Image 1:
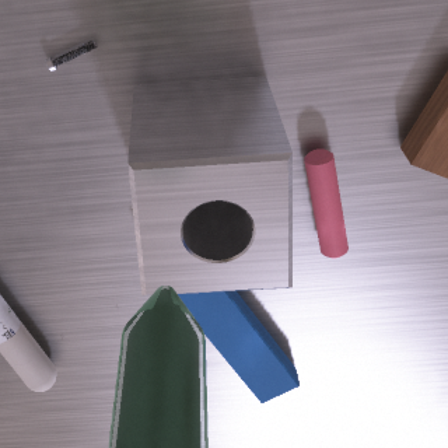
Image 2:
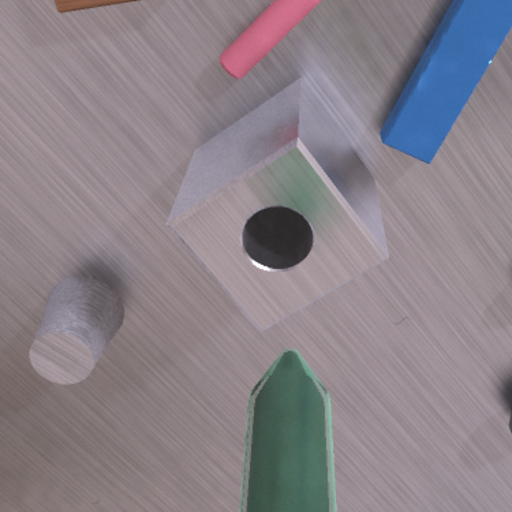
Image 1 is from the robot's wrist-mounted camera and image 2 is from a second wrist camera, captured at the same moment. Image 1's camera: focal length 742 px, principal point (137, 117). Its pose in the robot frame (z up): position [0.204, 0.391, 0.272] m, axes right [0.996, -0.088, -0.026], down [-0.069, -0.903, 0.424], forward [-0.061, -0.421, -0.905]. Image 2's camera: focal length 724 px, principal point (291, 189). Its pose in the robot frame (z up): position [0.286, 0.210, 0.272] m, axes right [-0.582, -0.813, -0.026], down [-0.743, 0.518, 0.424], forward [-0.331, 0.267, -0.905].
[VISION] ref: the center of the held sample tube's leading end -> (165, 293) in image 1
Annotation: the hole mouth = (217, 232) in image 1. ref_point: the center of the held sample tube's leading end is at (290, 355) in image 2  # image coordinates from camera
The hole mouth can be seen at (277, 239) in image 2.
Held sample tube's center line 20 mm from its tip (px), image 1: (162, 352)
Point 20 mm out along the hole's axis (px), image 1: (223, 276)
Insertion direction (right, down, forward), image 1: [0.03, -0.42, 0.91]
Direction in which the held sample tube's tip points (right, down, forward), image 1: [0.06, -0.42, 0.90]
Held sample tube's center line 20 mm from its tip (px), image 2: (289, 415)
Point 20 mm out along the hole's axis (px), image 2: (274, 278)
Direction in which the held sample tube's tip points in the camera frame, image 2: [0.01, -0.45, 0.89]
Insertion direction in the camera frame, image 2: [0.03, -0.42, 0.91]
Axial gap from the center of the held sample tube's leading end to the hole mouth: 3.15 cm
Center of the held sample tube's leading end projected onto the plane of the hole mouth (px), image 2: (293, 285)
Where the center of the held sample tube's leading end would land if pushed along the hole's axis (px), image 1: (164, 220)
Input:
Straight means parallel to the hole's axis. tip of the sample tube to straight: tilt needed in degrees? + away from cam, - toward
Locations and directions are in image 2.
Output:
+2°
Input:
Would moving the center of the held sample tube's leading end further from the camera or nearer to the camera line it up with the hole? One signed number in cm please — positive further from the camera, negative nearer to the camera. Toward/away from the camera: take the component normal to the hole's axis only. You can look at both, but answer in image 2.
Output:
-1.44
